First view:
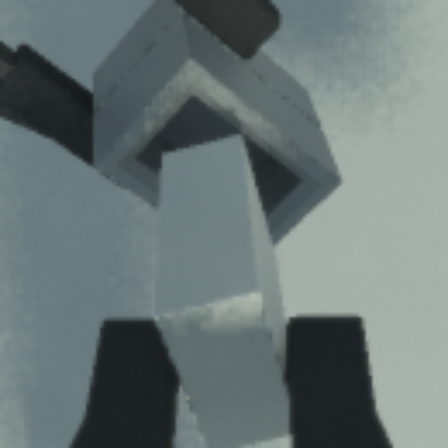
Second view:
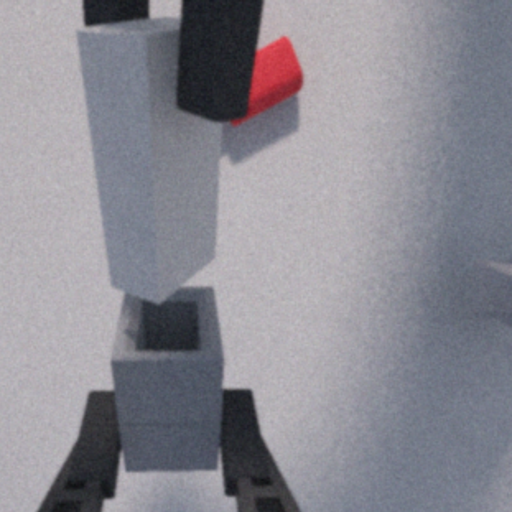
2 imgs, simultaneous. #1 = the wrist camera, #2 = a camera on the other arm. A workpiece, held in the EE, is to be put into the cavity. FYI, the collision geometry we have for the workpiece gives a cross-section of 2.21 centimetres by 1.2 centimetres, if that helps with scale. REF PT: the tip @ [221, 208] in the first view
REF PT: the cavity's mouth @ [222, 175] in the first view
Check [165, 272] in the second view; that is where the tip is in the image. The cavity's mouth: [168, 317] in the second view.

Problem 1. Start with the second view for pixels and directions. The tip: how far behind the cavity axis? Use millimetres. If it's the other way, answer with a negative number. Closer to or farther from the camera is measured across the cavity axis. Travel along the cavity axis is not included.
-2.0
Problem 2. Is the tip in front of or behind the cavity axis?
In front
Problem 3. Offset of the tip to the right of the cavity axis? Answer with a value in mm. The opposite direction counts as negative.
-0.3
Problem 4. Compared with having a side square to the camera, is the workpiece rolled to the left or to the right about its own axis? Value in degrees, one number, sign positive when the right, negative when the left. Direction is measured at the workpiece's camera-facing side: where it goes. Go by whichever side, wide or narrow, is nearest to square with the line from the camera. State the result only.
-35
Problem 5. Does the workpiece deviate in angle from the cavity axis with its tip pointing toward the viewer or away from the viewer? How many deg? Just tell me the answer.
Away, 6°
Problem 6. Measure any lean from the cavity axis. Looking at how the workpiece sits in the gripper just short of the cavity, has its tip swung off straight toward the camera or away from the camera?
Its tip has swung 6° away from the camera.
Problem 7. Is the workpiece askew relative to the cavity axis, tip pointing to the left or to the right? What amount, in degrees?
0°
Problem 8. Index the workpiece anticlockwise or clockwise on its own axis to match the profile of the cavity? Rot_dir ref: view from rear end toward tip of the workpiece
Anticlockwise
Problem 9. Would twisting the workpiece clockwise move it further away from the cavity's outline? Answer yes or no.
Yes
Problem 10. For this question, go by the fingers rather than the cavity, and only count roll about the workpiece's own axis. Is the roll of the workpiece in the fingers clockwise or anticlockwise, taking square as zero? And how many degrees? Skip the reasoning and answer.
Anticlockwise, 13°
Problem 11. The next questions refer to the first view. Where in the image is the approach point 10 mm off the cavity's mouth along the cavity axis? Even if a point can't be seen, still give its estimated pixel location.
[228, 209]
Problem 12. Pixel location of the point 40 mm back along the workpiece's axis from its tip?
[231, 372]
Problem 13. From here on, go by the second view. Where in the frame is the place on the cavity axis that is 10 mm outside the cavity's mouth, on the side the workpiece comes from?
[167, 277]
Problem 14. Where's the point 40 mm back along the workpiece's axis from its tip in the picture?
[156, 34]
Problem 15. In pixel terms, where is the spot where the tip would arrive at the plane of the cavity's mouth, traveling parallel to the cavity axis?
[167, 322]
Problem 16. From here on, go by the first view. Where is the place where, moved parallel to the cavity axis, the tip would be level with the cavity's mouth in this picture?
[213, 167]
